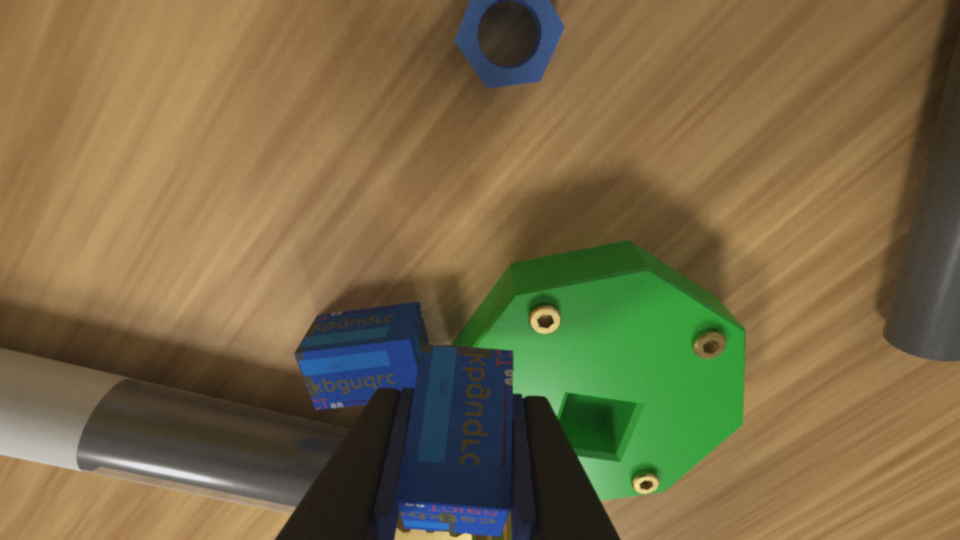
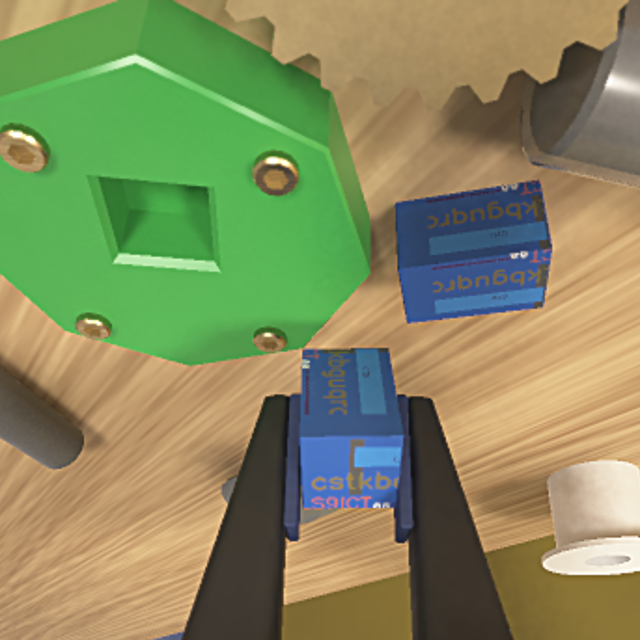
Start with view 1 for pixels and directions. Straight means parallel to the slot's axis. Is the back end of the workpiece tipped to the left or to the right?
left

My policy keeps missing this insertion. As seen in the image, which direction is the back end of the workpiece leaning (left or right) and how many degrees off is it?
Left, 7.2 degrees

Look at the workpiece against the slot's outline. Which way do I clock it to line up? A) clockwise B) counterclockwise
A

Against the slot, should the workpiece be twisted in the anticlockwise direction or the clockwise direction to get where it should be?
clockwise

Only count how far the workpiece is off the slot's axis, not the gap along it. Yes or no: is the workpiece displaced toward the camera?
Yes

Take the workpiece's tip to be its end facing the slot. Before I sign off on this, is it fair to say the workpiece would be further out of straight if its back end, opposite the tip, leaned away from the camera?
Yes

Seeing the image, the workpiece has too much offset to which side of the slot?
The left

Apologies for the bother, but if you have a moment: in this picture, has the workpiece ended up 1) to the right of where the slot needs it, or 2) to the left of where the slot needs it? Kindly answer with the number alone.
2

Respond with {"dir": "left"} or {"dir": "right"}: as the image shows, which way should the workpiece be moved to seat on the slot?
{"dir": "right"}
